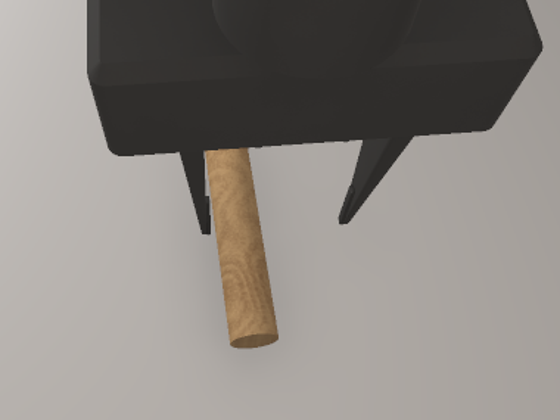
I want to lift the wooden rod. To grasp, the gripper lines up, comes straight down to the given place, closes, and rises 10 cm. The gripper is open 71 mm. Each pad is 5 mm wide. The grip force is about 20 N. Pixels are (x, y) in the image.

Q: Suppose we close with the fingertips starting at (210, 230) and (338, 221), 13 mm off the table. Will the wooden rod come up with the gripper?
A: Yes.
